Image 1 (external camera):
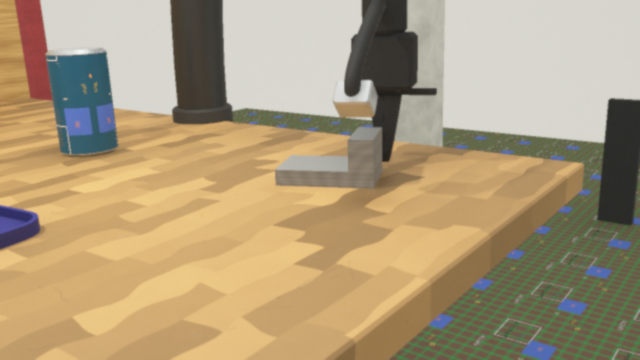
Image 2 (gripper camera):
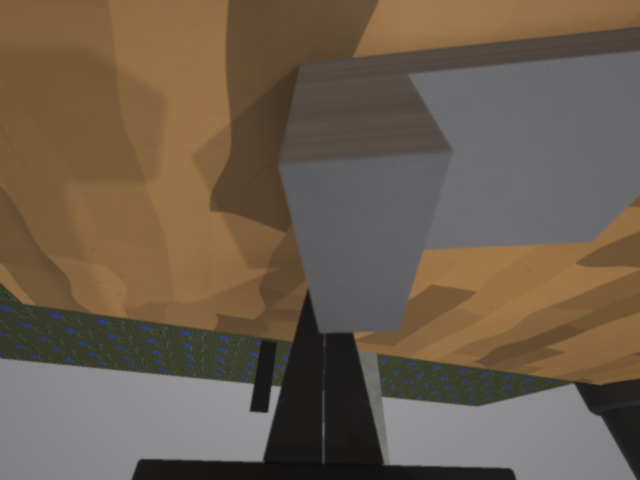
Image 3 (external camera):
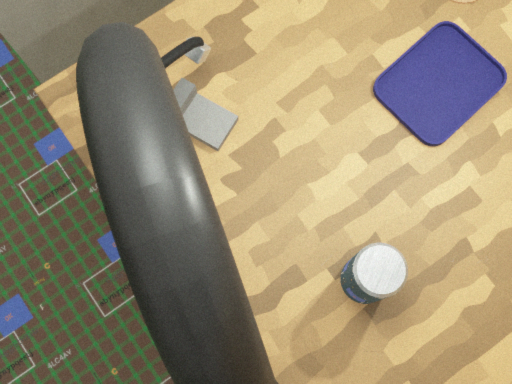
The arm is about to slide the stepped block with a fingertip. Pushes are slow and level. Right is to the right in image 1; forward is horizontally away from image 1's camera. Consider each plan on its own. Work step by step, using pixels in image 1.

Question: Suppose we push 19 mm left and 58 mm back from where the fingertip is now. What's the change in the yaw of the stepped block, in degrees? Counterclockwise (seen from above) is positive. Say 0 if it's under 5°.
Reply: Center of mass: [341, 163]
Path: [385, 161] to [370, 177]
Looking along the push, its line passes 31 mm left of the center of mass.
Pushing on the left turns it clockwise.
Answer: -36

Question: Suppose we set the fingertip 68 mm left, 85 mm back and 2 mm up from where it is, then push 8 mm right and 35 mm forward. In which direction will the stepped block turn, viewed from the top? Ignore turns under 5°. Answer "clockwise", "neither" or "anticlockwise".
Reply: Center of mass: [341, 163]
Path: [318, 185] to [327, 174]
Looking along the push, its line passes 11 mm left of the center of mass.
Pushing on the left turns it clockwise.
Answer: clockwise

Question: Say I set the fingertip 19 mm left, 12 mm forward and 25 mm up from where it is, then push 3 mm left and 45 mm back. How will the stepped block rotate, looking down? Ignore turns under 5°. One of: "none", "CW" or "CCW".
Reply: Center of mass: [341, 163]
Path: [365, 135] to [365, 145]
Looking along the push, its line passes 23 mm left of the center of mass.
Pushing on the left turns it clockwise.
Answer: CW

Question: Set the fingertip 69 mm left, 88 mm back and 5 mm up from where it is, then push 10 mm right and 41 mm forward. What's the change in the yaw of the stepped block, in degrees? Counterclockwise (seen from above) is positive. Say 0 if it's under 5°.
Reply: Center of mass: [341, 163]
Path: [317, 182] to [327, 170]
Looking along the push, its line passes 11 mm left of the center of mass.
Pushing on the left turns it clockwise.
Answer: -12

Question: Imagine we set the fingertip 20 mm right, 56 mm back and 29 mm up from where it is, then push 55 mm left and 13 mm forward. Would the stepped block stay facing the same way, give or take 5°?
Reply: Center of mass: [341, 163]
Path: [413, 144] to [352, 143]
Looking along the push, its line passes 1 mm left of the center of mass.
That leaves almost no lever to turn it.
Answer: Yes

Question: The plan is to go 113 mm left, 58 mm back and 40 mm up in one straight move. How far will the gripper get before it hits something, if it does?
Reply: Path of the gripper's tip: [385, 161] to [267, 138]
Height above the table: 6 mm to 46 mm
After 24 mm, a finger hits the stepped block at [374, 127].
Answer: About 24 mm
